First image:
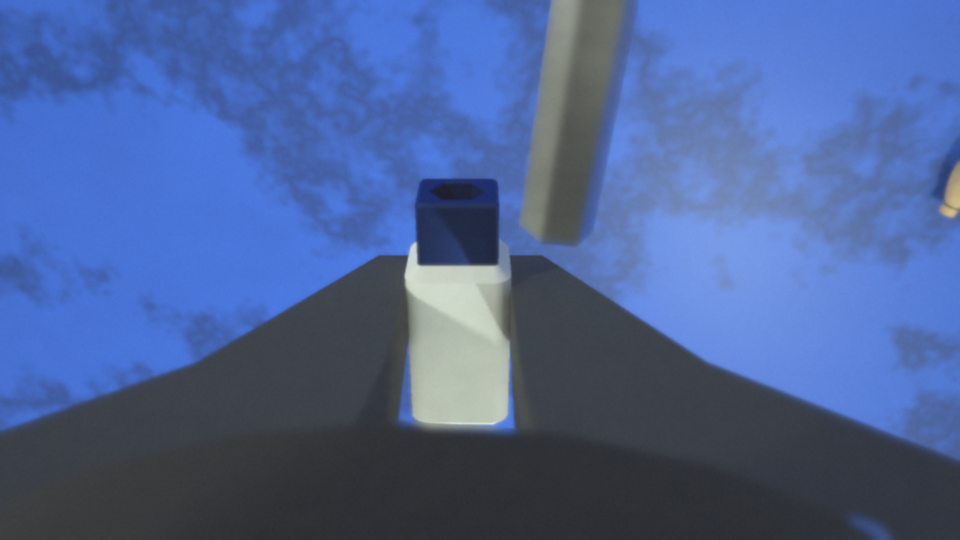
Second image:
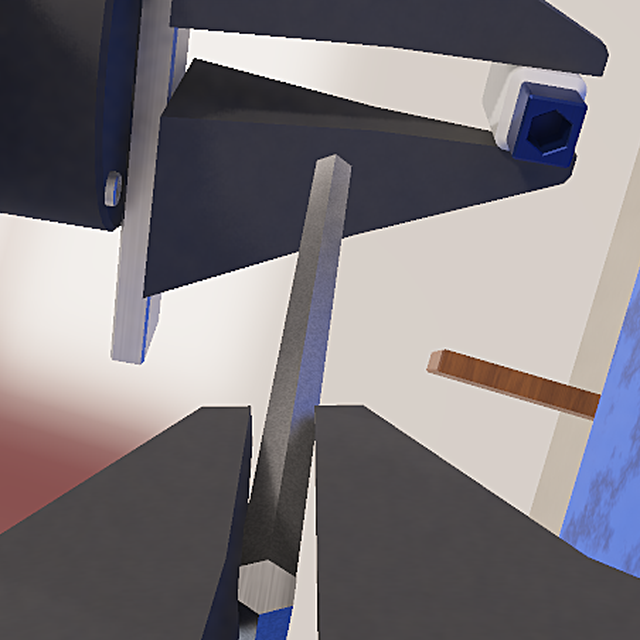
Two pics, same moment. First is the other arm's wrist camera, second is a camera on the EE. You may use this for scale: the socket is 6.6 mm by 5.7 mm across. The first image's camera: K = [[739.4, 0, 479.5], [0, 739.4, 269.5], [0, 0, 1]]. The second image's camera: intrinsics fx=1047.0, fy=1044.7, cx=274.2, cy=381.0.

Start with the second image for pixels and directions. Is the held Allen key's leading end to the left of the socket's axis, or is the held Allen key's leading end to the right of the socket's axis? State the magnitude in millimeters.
left, 31 mm
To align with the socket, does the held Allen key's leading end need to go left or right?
right
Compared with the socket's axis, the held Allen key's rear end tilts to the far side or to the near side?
far side
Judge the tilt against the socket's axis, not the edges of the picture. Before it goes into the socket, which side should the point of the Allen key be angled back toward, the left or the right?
It should be angled back toward the left.
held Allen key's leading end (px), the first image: (555, 231)
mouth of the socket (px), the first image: (457, 190)
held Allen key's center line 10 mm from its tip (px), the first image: (577, 104)
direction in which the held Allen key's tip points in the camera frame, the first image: [-0.10, 0.87, 0.48]
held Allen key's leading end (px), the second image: (332, 171)
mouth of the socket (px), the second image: (549, 132)
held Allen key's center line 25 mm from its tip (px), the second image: (318, 258)
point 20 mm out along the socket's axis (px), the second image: (573, 179)
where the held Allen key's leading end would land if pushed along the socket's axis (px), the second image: (334, 153)
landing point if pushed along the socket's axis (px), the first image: (550, 324)
